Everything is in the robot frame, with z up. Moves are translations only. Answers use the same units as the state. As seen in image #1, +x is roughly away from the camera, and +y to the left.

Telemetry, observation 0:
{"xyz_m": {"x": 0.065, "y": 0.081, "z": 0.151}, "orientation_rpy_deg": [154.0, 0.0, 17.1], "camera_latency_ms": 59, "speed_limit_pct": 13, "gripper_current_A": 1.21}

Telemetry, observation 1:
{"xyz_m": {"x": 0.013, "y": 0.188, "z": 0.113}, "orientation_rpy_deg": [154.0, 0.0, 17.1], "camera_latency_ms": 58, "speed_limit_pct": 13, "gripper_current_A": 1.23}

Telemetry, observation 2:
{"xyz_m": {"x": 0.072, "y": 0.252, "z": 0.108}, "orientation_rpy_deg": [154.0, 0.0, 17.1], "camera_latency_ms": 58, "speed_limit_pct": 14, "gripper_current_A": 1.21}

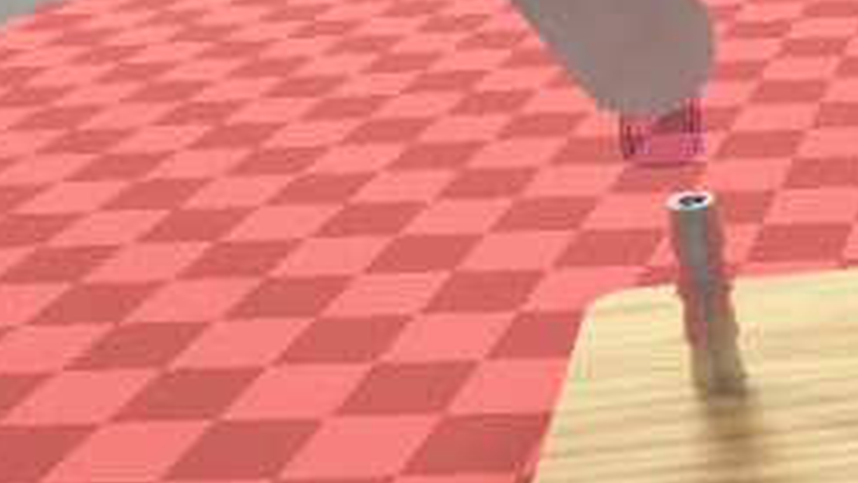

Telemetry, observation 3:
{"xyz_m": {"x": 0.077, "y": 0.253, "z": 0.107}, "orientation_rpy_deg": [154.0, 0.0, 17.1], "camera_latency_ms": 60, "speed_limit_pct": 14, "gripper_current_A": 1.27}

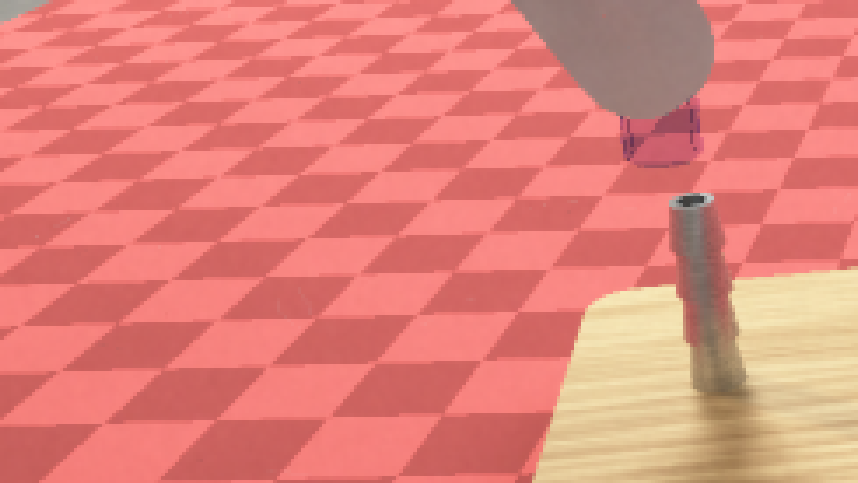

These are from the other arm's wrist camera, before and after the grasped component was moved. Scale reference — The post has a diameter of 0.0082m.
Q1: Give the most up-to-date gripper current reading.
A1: 1.27 A
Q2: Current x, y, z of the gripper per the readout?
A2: {"x": 0.077, "y": 0.253, "z": 0.107}
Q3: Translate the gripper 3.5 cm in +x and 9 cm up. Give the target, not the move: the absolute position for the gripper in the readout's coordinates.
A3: {"x": 0.112, "y": 0.253, "z": 0.197}
